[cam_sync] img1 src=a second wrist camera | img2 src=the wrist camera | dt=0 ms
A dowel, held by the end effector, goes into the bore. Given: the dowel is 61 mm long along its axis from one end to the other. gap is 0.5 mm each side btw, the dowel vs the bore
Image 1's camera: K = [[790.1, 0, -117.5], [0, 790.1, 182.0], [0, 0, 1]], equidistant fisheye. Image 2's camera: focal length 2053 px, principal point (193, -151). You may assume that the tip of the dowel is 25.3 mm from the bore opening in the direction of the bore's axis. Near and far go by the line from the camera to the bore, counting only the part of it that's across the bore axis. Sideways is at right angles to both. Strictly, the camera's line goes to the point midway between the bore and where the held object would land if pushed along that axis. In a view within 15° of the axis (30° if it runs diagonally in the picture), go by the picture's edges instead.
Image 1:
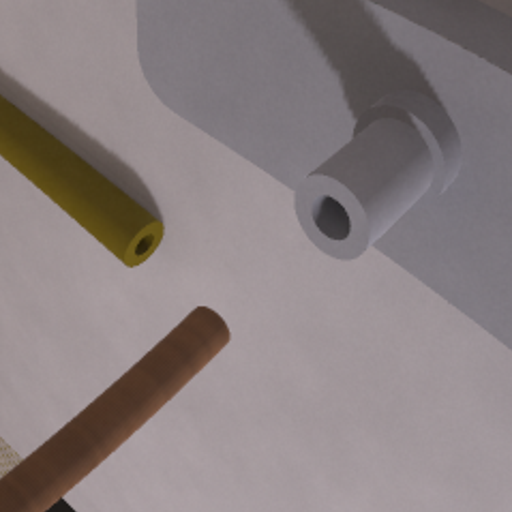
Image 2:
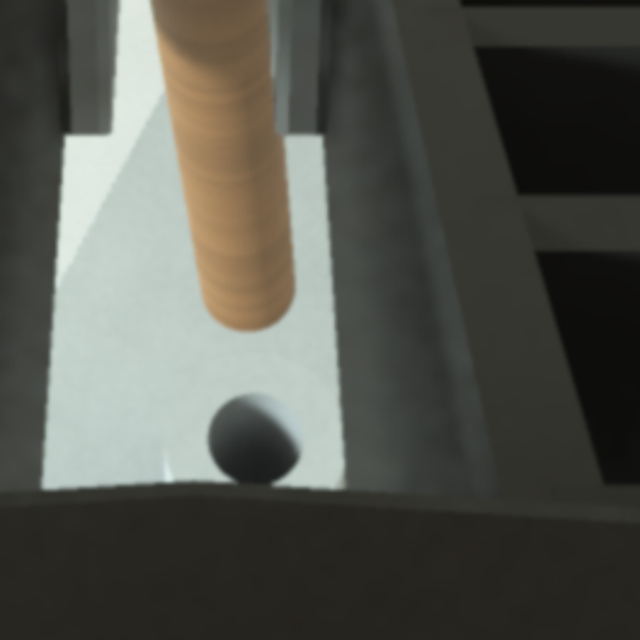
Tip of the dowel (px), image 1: (211, 325)
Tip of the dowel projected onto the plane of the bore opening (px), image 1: (332, 224)

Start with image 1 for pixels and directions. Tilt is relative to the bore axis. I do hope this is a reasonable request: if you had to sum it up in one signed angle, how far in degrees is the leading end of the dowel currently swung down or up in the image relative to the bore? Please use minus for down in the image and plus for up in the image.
+5°

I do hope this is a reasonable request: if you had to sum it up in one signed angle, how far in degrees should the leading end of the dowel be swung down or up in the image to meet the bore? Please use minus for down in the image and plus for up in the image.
-5°
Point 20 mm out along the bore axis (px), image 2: (262, 320)
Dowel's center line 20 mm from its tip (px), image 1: (97, 431)

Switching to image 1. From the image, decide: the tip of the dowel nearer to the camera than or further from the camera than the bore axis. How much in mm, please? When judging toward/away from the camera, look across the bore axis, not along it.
0.6 mm further

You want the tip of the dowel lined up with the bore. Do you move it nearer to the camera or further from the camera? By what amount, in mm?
0.6 mm nearer
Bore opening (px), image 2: (255, 439)

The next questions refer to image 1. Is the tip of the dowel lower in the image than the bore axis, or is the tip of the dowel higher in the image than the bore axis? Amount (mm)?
0.9 mm lower

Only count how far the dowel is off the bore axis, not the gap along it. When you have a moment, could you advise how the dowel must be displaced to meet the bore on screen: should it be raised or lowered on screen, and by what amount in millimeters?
Raised, 0.9 mm
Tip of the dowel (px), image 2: (248, 286)
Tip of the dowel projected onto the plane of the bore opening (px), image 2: (241, 441)
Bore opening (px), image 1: (330, 218)
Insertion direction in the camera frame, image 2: [0.00, 0.61, 0.79]
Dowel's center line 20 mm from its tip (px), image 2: (230, 147)
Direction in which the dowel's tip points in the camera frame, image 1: [0.80, -0.53, 0.30]

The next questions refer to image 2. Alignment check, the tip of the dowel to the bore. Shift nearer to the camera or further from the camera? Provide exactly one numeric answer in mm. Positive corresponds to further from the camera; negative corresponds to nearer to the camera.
0.2

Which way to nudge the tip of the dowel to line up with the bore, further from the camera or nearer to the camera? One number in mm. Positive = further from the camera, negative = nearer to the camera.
0.2
